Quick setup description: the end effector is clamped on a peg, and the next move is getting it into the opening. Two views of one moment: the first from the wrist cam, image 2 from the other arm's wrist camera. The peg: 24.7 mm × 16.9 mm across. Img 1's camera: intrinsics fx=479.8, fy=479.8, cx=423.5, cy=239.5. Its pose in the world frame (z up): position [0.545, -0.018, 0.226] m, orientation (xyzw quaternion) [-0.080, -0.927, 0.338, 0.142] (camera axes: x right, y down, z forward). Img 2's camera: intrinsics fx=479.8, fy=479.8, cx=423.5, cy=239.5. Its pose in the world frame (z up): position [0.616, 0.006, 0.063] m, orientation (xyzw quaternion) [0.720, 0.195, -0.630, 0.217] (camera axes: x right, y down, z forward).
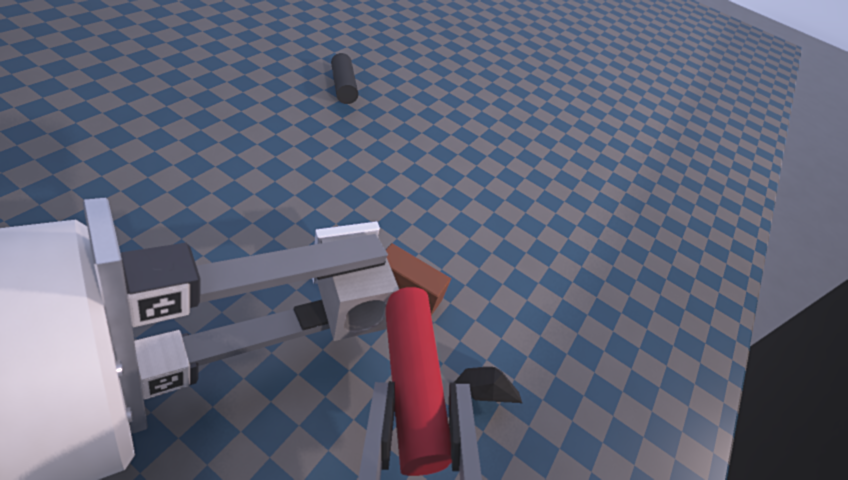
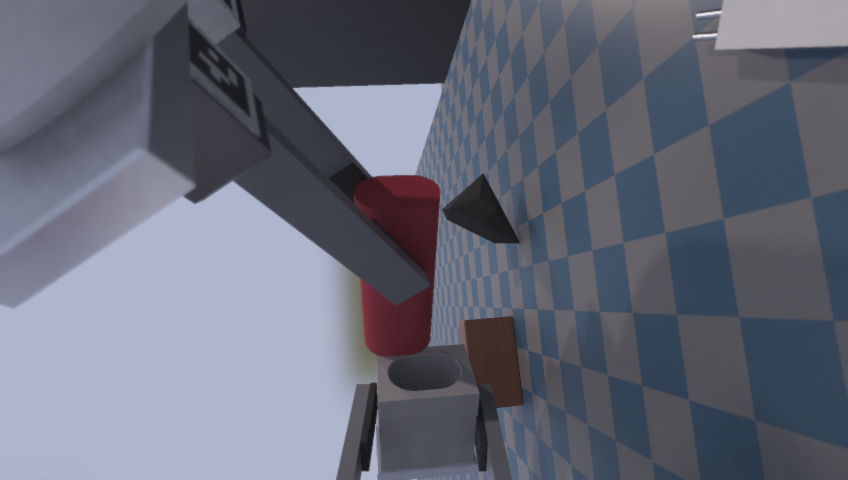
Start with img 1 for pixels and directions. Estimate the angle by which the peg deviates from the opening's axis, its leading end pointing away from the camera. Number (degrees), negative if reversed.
+5
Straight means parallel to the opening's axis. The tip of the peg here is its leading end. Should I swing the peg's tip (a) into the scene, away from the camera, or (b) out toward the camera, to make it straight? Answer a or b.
b
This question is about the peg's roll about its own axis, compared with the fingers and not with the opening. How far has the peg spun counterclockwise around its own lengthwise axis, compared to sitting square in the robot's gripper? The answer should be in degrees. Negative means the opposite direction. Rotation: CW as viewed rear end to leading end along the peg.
-13
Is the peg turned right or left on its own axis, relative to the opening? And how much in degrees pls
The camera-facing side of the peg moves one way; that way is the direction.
1 deg right
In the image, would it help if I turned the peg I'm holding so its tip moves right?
No
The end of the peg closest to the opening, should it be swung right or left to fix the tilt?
It should be swung left.
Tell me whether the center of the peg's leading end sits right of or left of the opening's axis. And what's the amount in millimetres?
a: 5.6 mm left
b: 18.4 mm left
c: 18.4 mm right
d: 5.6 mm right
c
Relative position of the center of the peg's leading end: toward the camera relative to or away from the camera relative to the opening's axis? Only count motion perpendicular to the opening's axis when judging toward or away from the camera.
Toward
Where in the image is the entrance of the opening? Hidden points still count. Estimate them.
(365, 316)
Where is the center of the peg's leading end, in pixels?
(406, 303)
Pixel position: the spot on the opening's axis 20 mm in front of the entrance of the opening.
(379, 358)
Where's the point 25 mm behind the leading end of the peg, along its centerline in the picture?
(413, 356)
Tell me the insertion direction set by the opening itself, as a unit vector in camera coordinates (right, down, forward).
[-0.35, -0.76, 0.54]
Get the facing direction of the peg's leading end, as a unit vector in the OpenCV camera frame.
[-0.13, -0.77, 0.63]
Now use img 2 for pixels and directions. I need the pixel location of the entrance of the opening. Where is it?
(424, 370)
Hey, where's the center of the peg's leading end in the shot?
(397, 337)
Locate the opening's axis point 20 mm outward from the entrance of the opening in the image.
(426, 324)
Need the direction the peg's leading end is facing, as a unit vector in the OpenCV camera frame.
[-0.03, 0.76, 0.65]
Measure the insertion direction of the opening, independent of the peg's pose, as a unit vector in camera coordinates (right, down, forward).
[-0.02, 0.89, 0.45]
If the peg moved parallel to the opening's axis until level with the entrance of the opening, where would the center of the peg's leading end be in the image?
(397, 341)
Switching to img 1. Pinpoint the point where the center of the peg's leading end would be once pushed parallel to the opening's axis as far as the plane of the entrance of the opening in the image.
(404, 299)
